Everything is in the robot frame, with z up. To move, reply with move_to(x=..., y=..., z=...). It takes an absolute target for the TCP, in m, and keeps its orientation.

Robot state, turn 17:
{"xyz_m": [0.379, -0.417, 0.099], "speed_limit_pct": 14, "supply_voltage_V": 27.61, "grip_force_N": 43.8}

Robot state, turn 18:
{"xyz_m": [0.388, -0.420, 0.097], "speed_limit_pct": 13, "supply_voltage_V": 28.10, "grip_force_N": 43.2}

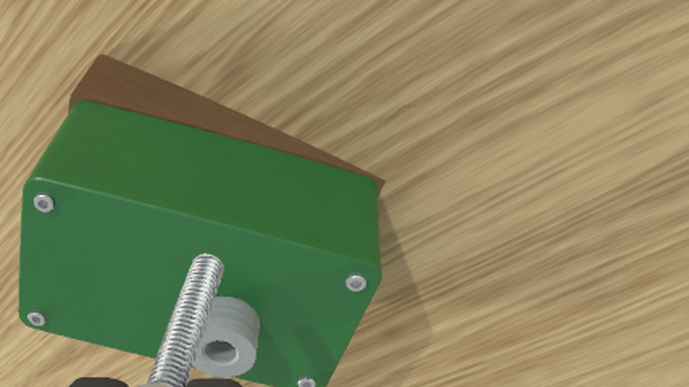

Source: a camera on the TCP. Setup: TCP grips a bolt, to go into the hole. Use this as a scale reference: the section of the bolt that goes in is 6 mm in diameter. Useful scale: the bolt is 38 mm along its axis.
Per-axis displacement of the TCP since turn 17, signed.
[0.009, -0.003, -0.002]

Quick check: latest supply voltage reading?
28.10 V
